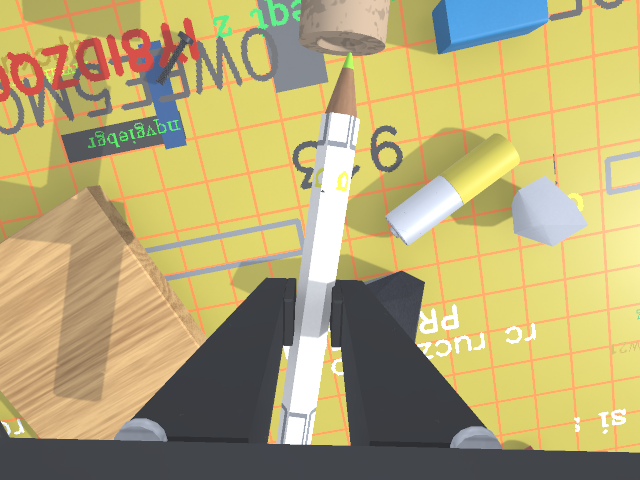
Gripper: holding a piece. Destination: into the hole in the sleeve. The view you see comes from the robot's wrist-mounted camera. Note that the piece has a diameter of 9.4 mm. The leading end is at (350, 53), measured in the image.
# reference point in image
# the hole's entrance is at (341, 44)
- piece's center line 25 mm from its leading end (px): (334, 158)
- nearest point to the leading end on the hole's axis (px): (341, 52)
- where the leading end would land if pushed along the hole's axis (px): (350, 45)

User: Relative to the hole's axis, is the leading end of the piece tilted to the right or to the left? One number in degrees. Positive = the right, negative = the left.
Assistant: 3.5

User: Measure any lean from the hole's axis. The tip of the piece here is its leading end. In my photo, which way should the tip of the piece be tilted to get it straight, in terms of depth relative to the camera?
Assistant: Toward the camera

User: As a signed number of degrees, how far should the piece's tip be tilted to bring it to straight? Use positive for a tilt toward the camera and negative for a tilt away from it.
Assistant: +3.4°

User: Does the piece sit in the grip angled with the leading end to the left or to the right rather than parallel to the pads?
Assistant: right
